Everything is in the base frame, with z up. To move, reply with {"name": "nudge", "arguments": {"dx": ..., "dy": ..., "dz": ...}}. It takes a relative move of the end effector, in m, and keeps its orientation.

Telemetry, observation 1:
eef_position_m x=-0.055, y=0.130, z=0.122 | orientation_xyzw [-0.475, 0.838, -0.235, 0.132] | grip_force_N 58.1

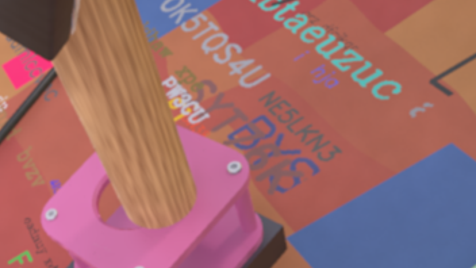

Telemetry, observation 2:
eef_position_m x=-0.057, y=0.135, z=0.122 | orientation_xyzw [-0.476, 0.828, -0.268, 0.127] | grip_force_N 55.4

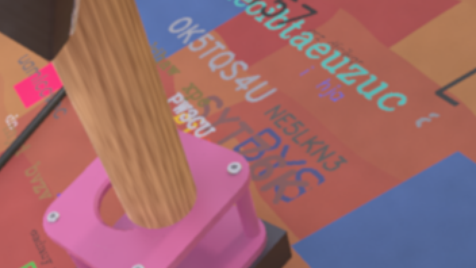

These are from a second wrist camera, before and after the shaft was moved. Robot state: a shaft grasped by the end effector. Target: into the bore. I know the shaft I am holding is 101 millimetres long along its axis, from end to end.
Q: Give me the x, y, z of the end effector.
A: x=-0.057, y=0.135, z=0.122
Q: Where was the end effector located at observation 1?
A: x=-0.055, y=0.130, z=0.122
